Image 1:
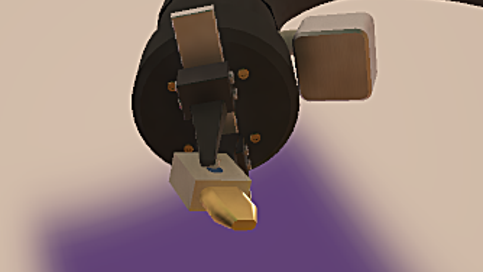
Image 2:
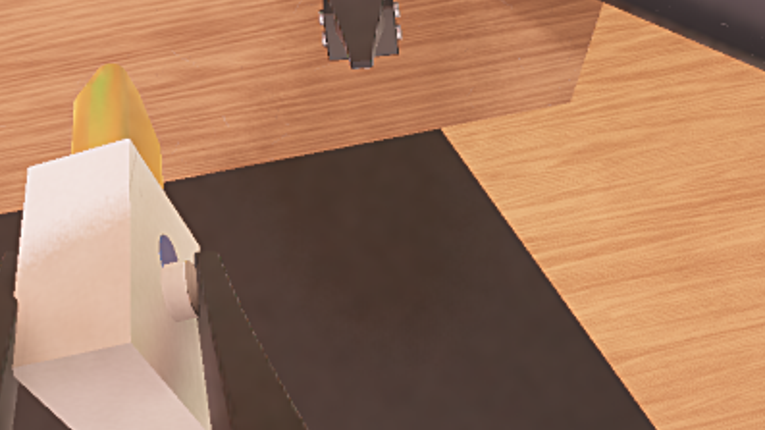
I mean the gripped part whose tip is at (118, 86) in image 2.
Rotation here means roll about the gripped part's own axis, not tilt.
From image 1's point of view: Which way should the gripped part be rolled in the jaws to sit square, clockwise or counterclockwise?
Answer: counterclockwise

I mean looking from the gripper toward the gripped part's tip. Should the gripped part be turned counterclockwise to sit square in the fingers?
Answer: no

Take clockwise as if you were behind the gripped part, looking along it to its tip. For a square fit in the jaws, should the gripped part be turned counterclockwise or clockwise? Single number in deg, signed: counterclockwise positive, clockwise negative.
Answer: -24
